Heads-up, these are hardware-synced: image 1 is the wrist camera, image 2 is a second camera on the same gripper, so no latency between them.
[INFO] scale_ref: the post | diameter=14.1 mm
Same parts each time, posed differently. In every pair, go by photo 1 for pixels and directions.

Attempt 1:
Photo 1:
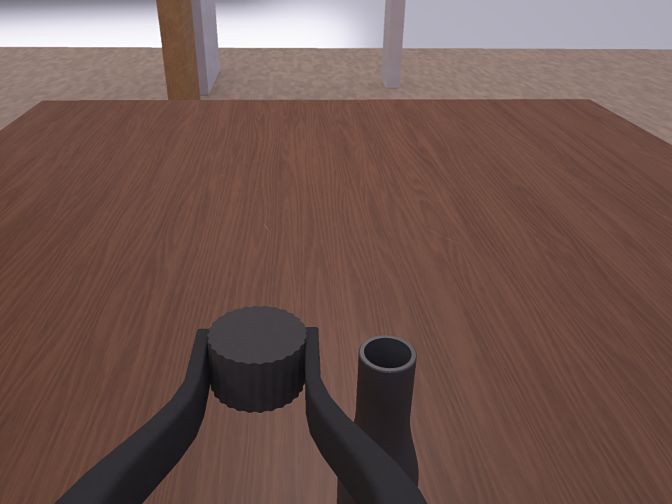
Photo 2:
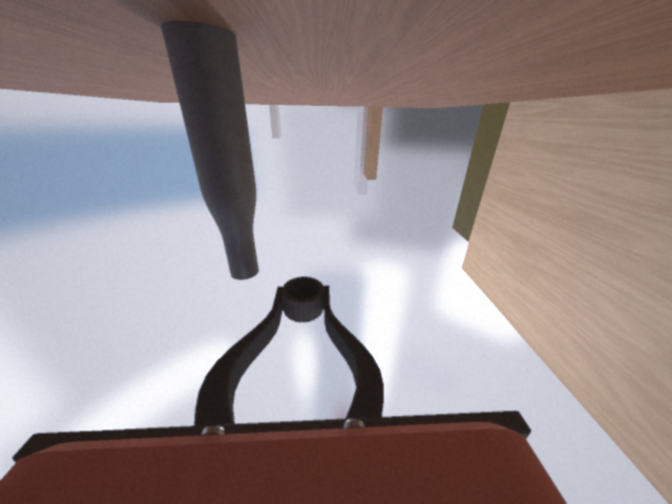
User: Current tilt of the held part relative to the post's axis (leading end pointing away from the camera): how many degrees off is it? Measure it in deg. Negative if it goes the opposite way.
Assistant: -2

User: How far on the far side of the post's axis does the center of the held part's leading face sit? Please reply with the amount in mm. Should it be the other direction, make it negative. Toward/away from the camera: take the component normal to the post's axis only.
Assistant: -13

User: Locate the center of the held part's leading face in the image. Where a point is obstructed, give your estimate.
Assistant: x=258, y=379

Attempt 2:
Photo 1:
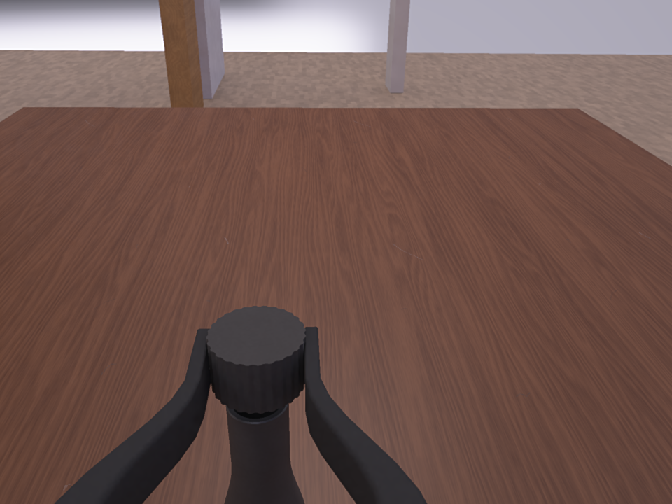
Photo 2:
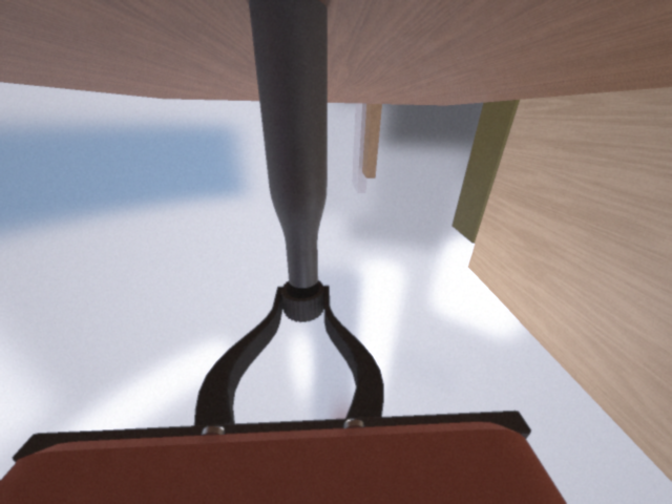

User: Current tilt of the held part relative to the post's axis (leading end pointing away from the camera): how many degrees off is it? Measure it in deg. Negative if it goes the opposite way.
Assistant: 0

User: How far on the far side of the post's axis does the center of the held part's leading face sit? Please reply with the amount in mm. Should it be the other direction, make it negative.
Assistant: 0

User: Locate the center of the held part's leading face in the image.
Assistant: x=259, y=379

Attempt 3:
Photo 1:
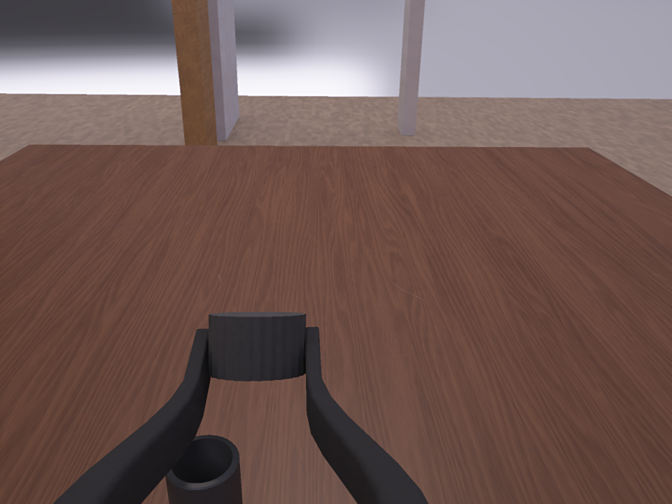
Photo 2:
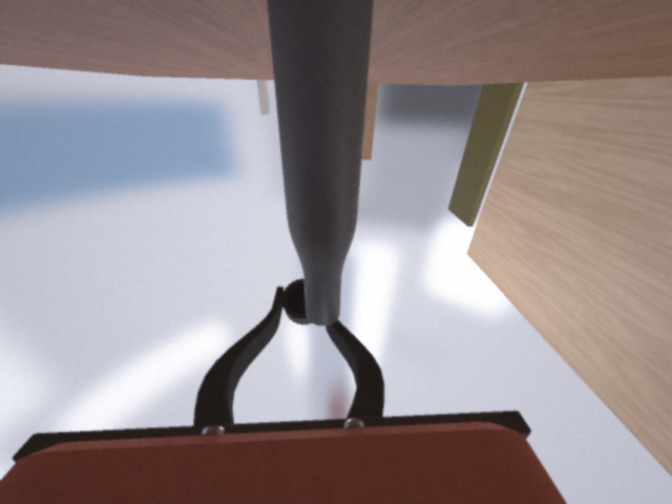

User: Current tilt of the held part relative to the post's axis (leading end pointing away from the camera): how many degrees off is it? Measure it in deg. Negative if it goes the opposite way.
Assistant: -28

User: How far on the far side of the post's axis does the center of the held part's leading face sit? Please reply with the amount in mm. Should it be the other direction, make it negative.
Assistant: 15

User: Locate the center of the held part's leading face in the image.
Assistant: x=257, y=373
